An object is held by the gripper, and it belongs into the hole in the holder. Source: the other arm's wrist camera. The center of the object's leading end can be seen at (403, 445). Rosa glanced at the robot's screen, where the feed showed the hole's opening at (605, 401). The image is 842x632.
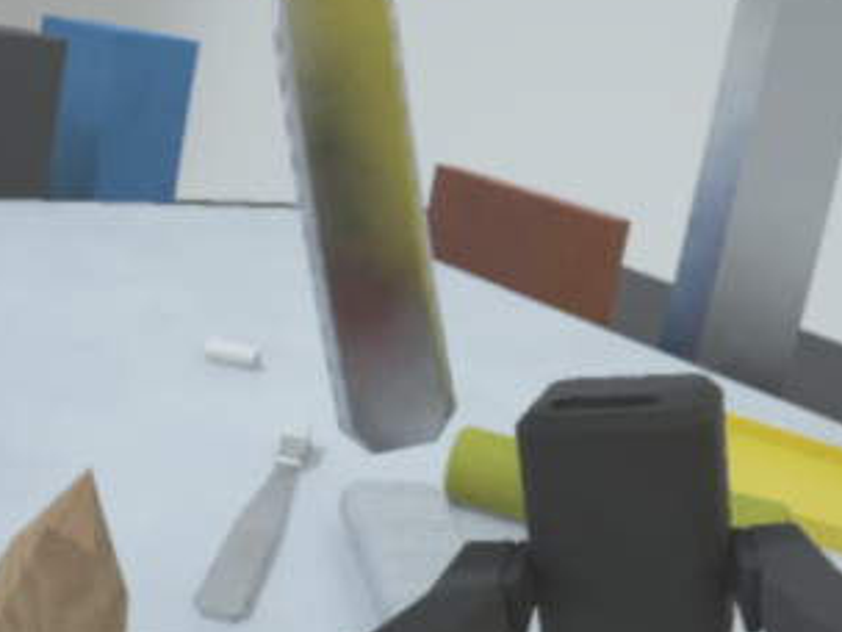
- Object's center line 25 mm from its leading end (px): (370, 263)
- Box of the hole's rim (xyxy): [547, 394, 662, 409]
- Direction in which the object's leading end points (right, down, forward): [0.13, 0.98, 0.18]
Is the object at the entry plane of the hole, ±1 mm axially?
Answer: No
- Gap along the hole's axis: 3.2 mm
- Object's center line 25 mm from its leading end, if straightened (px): (379, 261)
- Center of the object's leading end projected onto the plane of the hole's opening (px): (406, 468)
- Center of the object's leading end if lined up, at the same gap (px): (603, 382)
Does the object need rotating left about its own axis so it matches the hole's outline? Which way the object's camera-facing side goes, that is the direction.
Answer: Yes
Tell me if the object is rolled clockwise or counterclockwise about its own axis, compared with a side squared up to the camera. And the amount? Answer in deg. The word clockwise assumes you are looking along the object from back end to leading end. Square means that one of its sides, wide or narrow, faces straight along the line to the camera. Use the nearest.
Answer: 3 degrees counterclockwise
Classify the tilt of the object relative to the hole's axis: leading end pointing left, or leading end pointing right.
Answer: Right
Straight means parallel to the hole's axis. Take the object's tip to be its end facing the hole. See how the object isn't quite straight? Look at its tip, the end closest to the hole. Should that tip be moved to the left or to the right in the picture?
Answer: Left
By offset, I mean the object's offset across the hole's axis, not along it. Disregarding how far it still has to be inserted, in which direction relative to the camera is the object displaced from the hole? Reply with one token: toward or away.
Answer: toward
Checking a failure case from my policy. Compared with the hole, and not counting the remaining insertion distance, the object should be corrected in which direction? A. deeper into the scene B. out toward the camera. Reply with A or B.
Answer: A
